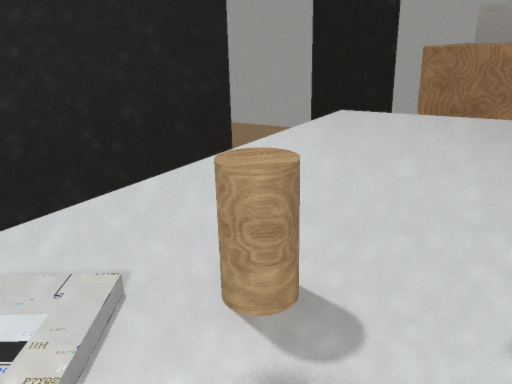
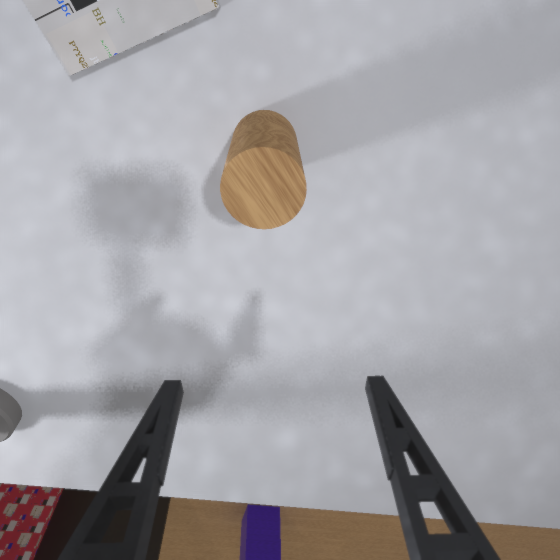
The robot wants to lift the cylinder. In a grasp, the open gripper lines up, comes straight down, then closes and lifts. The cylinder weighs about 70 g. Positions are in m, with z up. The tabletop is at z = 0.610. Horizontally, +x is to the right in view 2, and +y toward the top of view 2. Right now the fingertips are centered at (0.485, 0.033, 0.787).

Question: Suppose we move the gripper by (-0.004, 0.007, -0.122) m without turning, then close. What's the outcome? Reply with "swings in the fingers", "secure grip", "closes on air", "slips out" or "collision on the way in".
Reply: slips out

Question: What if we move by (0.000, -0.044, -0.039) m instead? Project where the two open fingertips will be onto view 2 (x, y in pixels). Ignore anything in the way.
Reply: (210, 379) and (337, 377)

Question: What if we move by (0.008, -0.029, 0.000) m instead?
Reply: (215, 435) and (376, 431)
